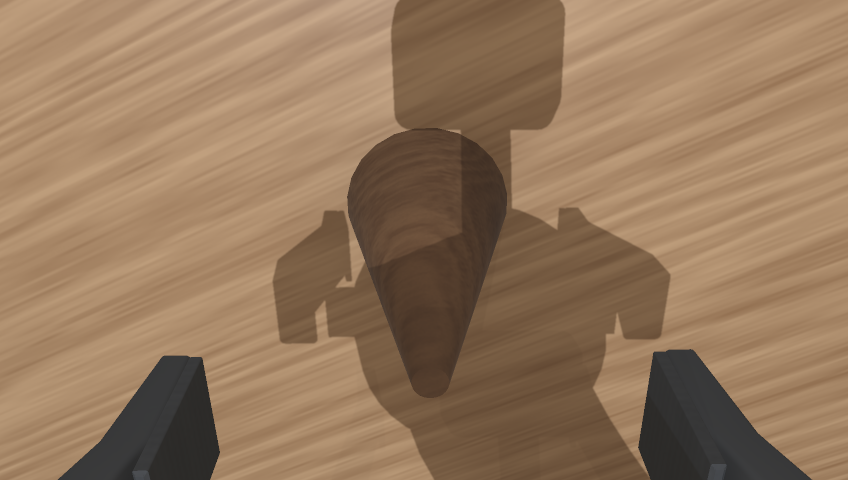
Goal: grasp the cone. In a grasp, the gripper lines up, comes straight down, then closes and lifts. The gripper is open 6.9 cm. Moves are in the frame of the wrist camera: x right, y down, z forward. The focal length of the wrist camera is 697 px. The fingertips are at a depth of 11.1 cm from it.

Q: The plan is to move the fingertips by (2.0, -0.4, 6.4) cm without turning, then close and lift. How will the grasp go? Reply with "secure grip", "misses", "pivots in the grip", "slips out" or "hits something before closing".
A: secure grip
